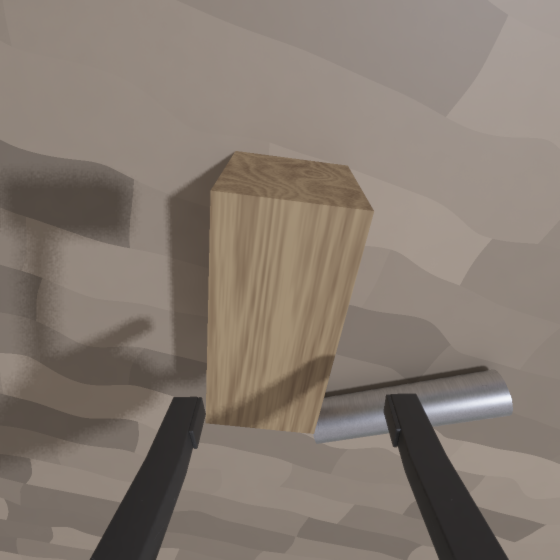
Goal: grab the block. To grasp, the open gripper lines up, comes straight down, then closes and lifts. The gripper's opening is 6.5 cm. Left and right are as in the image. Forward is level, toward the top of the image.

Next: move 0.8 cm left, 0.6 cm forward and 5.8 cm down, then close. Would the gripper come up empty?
No
